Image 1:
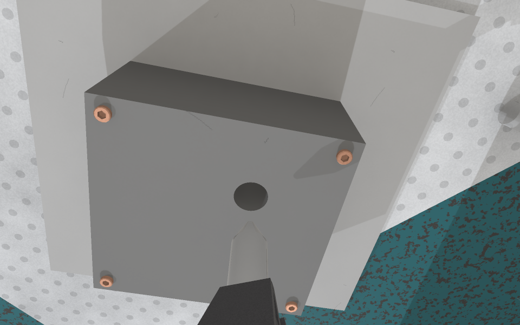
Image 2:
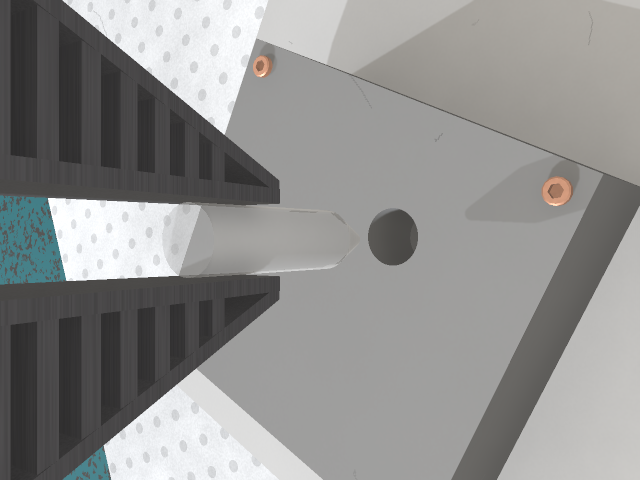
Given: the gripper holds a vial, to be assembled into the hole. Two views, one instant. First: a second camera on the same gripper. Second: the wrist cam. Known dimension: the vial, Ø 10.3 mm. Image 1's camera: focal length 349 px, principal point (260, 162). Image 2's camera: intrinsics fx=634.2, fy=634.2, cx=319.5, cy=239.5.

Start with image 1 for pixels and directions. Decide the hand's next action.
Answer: It's lined up and straight, so slide it straight in.
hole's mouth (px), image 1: (250, 196)
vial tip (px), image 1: (250, 224)
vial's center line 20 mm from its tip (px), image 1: (248, 273)
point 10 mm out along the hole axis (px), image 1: (250, 214)
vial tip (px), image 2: (354, 239)
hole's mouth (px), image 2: (392, 236)
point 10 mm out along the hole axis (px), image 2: (366, 236)
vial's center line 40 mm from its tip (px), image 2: (192, 240)
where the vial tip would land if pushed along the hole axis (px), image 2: (392, 239)
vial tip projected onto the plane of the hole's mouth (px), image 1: (251, 198)
